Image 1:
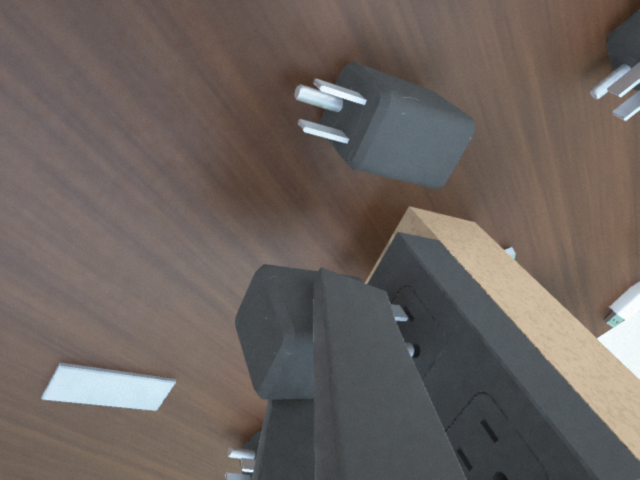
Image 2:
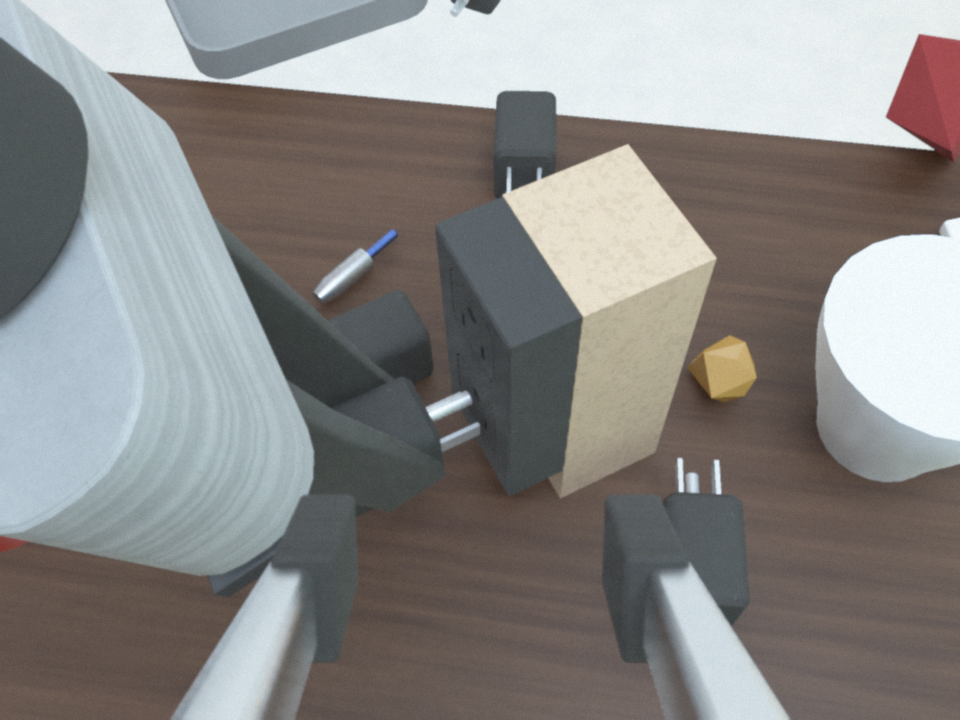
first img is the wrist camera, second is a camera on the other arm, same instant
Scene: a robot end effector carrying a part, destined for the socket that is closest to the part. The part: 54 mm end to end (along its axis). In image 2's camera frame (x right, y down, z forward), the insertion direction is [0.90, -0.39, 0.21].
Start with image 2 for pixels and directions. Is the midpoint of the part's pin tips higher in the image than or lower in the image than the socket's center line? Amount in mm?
0.0 mm
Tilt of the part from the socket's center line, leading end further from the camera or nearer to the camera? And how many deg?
0 degrees
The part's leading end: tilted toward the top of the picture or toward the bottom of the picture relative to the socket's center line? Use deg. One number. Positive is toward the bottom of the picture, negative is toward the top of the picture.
0
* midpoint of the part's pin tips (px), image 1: (401, 337)
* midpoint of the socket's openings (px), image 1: (406, 337)
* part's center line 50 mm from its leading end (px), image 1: (268, 329)
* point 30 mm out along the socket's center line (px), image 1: (333, 332)
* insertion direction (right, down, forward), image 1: [0.85, 0.15, 0.50]
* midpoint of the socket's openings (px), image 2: (476, 402)
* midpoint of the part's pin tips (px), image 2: (470, 405)
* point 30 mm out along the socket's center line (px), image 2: (392, 440)
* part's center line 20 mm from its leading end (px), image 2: (415, 430)
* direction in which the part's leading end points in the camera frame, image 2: [0.89, -0.40, 0.21]
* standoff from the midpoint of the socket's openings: 2.2 mm
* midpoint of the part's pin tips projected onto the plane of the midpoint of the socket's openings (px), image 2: (476, 402)
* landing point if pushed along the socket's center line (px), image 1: (406, 337)
